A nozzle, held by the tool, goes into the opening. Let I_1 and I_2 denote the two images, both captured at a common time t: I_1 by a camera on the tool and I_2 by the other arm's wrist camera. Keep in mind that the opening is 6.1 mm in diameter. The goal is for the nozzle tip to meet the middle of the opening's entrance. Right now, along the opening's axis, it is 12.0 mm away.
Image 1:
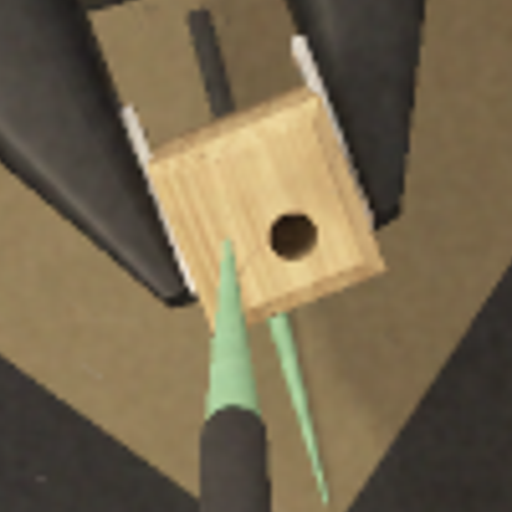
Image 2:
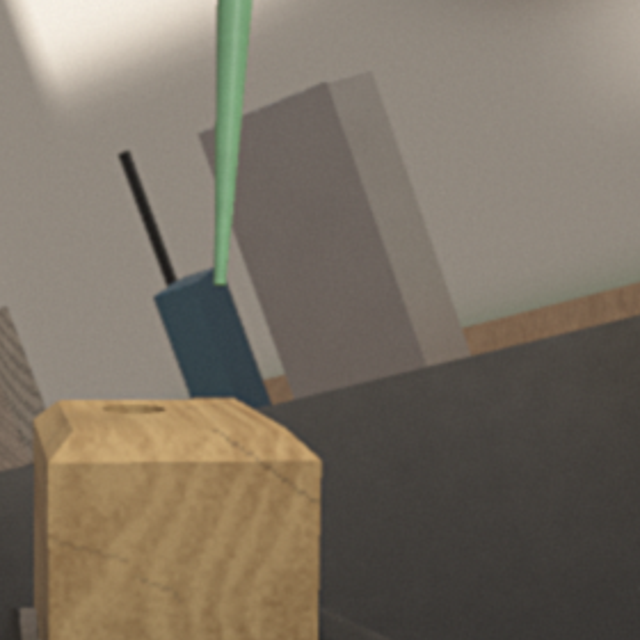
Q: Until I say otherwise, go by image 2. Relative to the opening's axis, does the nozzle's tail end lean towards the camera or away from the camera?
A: Away
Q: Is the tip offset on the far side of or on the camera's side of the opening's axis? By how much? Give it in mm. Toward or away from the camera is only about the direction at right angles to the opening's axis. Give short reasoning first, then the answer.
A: Tip at (219, 284), opening at (133, 408)
Gap along the axis ≈ 12.0 mm
Pushed straight in, it lands at (218, 414)
Its miss has a component of 3.4 px towards the camera
Scale that way ≈ 1.61 px/mm
Offset = 3.4 / 1.61 = 2.1 mm
Final answer: 2.1 mm to the camera's side
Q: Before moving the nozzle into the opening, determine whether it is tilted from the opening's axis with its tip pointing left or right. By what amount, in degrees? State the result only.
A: 3 deg left
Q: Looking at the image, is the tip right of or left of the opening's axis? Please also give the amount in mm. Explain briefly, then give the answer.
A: Tip at (219, 284), opening at (133, 408)
Gap along the axis ≈ 12.0 mm
Pushed straight in, it lands at (218, 414)
Its miss has a component of 84.9 px right
Scale that way ≈ 10.79 px/mm
Offset = 84.9 / 10.79 = 7.9 mm
Final answer: 7.9 mm right
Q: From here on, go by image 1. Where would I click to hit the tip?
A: (227, 242)
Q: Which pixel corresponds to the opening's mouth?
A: (293, 236)
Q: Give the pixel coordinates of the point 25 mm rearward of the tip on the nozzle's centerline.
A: (230, 324)
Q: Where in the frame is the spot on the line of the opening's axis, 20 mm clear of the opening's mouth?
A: (301, 255)
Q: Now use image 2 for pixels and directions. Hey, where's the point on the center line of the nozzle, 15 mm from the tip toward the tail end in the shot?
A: (228, 127)
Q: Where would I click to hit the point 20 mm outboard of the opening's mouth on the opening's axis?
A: (134, 198)
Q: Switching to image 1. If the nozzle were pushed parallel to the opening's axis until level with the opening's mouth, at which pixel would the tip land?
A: (226, 231)
